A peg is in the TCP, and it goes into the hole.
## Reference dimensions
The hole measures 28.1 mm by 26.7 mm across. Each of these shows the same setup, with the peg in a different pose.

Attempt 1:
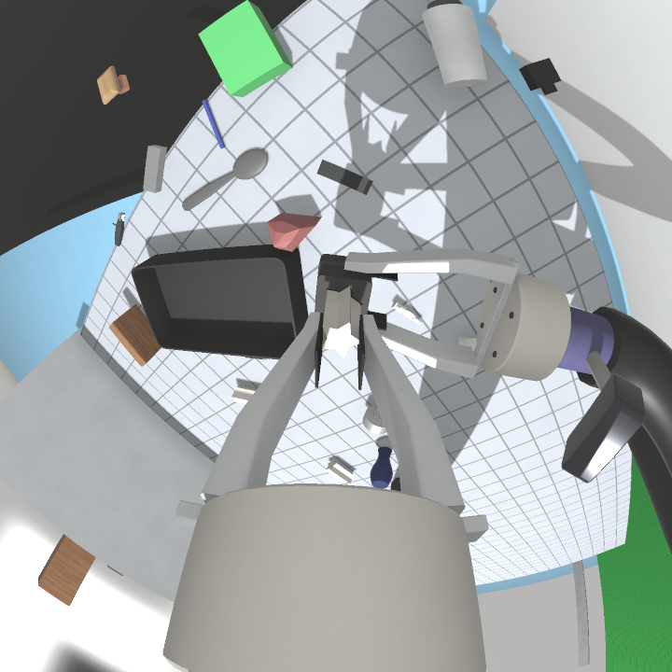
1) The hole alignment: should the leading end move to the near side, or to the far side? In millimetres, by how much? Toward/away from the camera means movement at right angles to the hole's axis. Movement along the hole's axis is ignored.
1 mm to the far side
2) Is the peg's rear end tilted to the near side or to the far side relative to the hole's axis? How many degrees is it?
0°
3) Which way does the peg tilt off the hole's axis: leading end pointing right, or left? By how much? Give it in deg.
0°
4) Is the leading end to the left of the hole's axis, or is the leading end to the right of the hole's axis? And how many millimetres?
0 mm
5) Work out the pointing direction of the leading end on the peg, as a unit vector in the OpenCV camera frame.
[0.04, -0.55, 0.83]
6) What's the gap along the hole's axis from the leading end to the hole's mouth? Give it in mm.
1 mm

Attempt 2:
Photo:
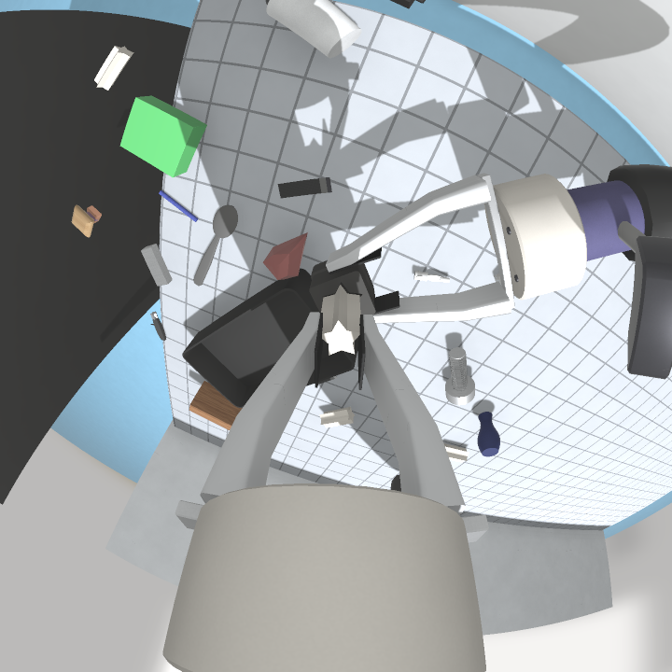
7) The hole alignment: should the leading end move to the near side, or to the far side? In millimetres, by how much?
1 mm to the far side
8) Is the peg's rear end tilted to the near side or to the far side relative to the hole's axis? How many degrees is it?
0°
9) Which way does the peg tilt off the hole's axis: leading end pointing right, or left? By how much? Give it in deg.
0°
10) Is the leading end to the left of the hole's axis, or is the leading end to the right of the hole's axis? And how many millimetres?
1 mm left
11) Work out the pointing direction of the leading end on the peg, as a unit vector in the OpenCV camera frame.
[0.03, -0.55, 0.83]
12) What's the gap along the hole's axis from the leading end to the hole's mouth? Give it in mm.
2 mm

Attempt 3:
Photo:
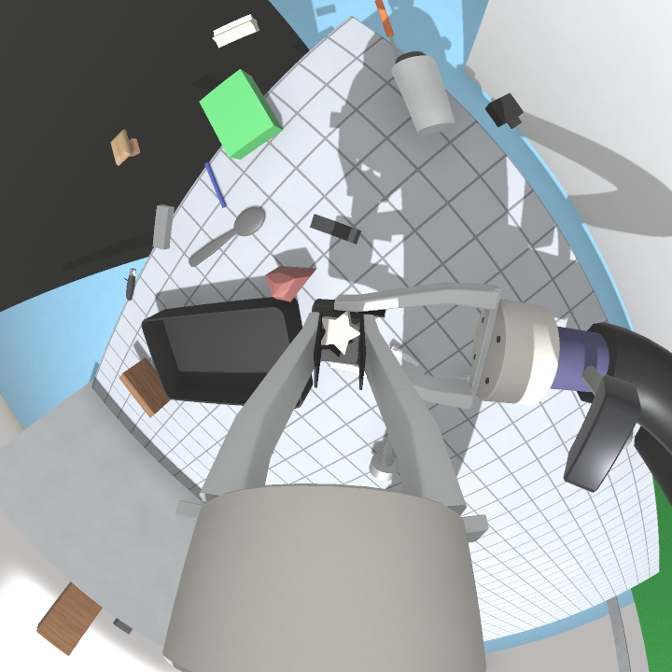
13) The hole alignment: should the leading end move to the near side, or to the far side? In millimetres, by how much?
12 mm to the far side
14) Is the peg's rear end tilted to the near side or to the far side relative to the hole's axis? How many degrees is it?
17° to the near side
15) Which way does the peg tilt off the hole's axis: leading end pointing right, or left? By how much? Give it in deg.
3° right
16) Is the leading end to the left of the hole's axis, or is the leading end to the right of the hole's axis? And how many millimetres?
5 mm right
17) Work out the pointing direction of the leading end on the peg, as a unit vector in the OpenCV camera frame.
[0.07, -0.08, 0.99]
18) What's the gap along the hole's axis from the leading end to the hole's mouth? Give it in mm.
5 mm
